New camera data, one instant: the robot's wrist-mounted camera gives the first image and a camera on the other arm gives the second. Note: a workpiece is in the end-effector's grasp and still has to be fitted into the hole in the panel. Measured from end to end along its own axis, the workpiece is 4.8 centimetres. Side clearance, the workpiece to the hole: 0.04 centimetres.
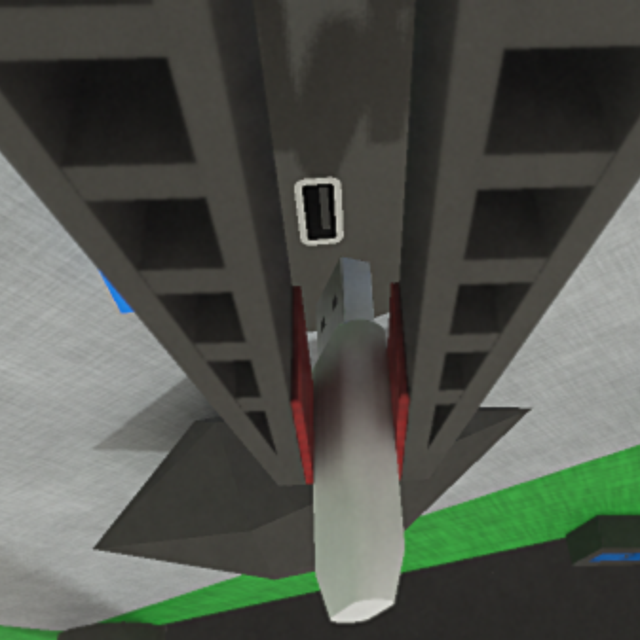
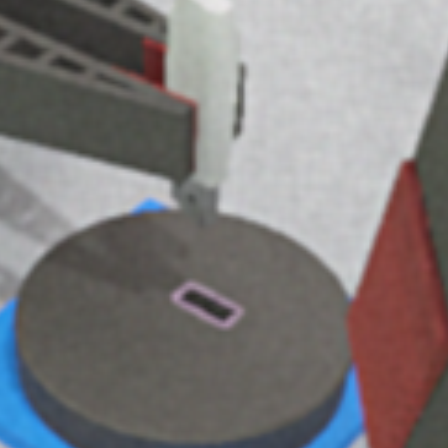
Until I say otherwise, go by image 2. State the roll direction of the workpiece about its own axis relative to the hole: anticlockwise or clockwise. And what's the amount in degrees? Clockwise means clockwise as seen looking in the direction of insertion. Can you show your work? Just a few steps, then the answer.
Across its tip, its midline runs from (184, 212) to (202, 205)
Matched to the hole, that would run from (186, 214) to (199, 203)
So it's rolled about 21° clockwise
So: 21° clockwise
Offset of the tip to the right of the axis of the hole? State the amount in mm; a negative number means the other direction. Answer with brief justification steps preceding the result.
Tip at (193, 209), hole at (207, 304)
Gap along the axis ≈ 21.3 mm
Pushed straight in, it lands at (186, 286)
Its miss has a component of 22.7 px to the left
Scale that way ≈ 4.55 px/mm
Offset = 22.7 / 4.55 = 5.0 mm
So: -5.0
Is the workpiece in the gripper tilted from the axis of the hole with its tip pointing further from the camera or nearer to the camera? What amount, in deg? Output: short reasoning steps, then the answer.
Tip at (193, 209)
30 mm back along its center line: (201, 84)
If it were straight, that would be at (204, 80)
The difference has a component of 3.8 px nearer to the camera
At about 2.88 px/mm, that's 3.8 / 2.88 = 1.3 mm
Its back end leans asin(1.3 / 30) = 2° that way, so its tip points further from the camera
So: 2° further
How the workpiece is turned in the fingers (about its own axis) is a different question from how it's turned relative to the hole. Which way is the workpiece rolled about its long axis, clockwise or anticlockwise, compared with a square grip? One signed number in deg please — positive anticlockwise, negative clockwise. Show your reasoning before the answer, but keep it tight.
Across its tip, its midline runs from (184, 212) to (202, 205)
Square in the fingers, that would run from (186, 214) to (199, 203)
So it's rolled about 21° clockwise
So: -21
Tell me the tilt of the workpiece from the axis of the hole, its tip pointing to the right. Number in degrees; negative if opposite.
+1
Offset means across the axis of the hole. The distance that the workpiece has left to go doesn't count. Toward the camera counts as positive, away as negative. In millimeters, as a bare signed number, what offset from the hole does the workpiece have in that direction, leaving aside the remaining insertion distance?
-5.4
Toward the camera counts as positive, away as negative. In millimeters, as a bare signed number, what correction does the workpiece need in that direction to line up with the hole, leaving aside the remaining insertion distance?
5.4
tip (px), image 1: (341, 284)
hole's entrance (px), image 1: (319, 213)
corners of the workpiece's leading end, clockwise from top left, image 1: (340, 255), (370, 261), (342, 310), (315, 305)
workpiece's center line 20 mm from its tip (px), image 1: (348, 403)
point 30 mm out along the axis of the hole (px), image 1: (336, 361)
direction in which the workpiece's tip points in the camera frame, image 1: [-0.06, -0.90, 0.43]
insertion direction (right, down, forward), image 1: [-0.11, -0.90, 0.43]
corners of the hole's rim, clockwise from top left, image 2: (176, 298), (191, 286), (238, 311), (224, 323)
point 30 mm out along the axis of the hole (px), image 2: (219, 193)
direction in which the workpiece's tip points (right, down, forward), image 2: [0.01, 0.63, 0.78]
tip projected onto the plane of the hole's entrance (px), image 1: (329, 179)
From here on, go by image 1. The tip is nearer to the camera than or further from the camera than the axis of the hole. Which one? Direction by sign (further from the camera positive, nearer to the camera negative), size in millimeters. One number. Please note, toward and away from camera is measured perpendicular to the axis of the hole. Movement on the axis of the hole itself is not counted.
-7.1
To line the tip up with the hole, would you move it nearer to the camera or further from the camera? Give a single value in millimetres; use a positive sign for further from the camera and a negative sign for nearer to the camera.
+7.1
